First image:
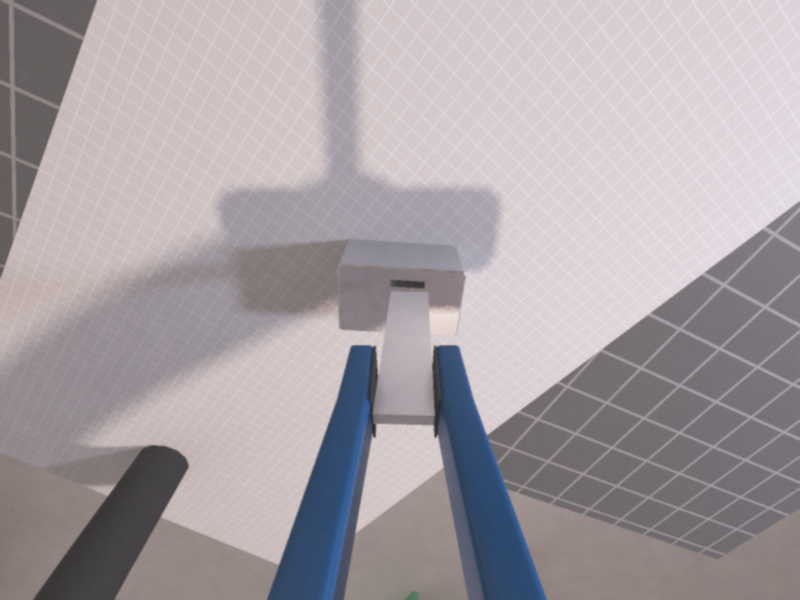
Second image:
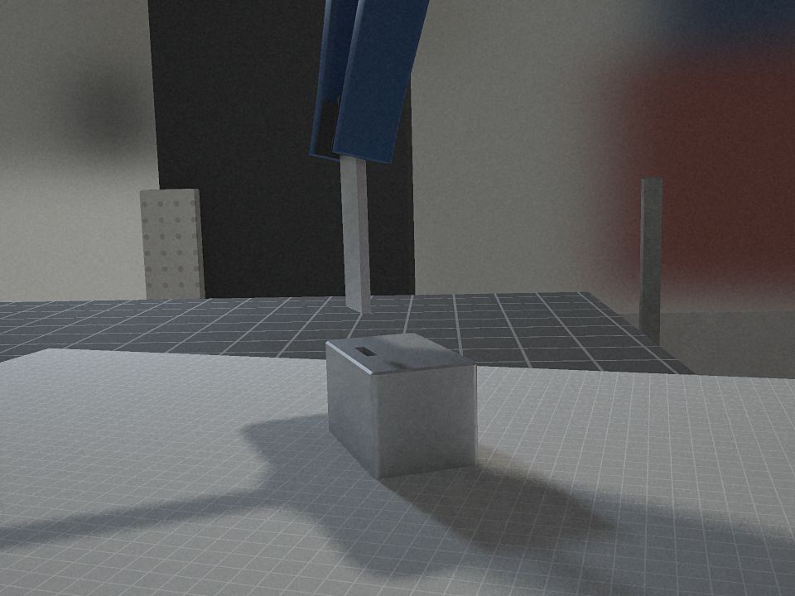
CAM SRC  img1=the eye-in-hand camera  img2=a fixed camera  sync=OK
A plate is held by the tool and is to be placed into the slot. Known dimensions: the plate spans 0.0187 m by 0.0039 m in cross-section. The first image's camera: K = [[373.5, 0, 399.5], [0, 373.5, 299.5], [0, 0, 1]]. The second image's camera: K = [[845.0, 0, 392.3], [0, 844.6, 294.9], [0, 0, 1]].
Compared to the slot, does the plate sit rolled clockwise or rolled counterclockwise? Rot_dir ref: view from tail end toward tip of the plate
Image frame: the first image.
Counterclockwise

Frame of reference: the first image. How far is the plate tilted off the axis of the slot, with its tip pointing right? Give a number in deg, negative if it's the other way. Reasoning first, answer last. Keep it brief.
Tip at (409, 295)
50 mm back along its center line: (406, 352)
If it were straight, that would be at (411, 354)
The difference has a component of 4.9 px left
At about 2.57 px/mm, that's 4.9 / 2.57 = 1.9 mm
Its tail end leans asin(1.9 / 50) = 2° that way, so its tip points right
Final answer: 2

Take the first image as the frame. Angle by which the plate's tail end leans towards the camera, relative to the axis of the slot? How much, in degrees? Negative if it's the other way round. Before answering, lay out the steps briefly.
Tip at (409, 295)
50 mm back along its center line: (406, 352)
If it were straight, that would be at (411, 354)
The difference has a component of 2.4 px closer to the camera
At about 2.09 px/mm, that's 2.4 / 2.09 = 1.1 mm
Its tail end leans asin(1.1 / 50) = 1° that way, so its tip points farther from the camera
Final answer: 1

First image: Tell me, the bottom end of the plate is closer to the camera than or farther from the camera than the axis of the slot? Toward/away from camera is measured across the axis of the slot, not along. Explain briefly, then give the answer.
The first image: tip at (409, 295), slot at (407, 284)
The second image: tip at (358, 309), slot at (365, 351)
Let g be the gap along the axis, d the offset away from the first image's camera, and s the offset to the right in the first image
s ≈ 0.8 mm
In the first image it looks 5.6 mm out along the axis: 0.44 g + 0.9 d = 5.6
In the second image it looks 17.1 mm out along the axis: 0.98 g + 0.08 d + 0.19 s = 17.1
Solving: g = 17.5 mm, d = -2.3 mm
Final answer: Closer
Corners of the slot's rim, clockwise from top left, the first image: (390, 279), (425, 281), (424, 288), (390, 286)
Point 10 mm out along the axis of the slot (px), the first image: (407, 292)
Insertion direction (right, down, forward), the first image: [0.01, -0.48, 0.88]
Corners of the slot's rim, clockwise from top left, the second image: (354, 347), (364, 346), (377, 355), (367, 356)
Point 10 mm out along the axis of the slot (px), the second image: (364, 327)
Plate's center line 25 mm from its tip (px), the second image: (355, 248)
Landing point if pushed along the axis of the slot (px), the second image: (359, 351)
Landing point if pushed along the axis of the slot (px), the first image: (408, 280)

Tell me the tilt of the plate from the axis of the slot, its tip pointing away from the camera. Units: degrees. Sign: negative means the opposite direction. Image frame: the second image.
3

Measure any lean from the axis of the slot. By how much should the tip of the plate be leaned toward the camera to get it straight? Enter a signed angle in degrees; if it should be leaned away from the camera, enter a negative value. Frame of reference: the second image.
3°
